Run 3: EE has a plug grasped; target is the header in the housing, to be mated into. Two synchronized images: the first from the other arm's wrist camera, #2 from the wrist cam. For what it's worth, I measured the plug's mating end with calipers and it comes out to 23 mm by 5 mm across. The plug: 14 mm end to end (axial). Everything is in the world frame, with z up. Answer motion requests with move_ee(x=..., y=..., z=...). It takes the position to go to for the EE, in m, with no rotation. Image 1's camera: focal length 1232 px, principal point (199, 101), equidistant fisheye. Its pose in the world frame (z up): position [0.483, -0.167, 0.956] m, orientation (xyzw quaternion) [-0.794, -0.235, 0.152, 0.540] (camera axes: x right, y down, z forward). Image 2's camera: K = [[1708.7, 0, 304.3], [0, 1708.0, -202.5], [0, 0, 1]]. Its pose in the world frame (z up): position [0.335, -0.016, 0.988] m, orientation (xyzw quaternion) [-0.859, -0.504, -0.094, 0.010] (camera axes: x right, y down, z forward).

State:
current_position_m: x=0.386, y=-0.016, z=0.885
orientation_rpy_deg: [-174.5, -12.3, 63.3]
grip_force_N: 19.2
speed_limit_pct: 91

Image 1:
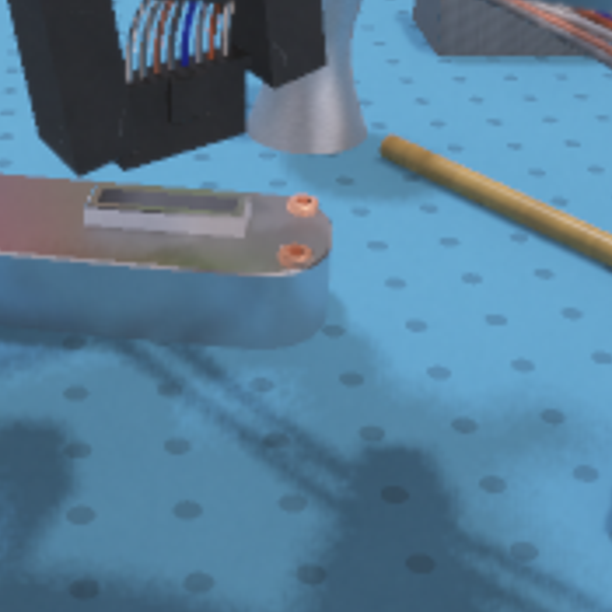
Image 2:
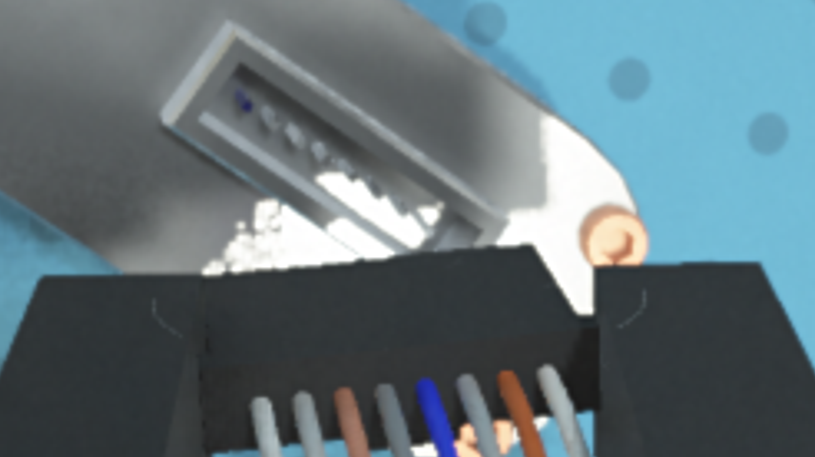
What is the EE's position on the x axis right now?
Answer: 0.386

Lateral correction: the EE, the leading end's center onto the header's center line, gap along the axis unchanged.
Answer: move_ee(x=0.382, y=-0.013, z=0.885)

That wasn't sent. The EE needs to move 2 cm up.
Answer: move_ee(x=0.386, y=-0.016, z=0.905)

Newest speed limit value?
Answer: 91%
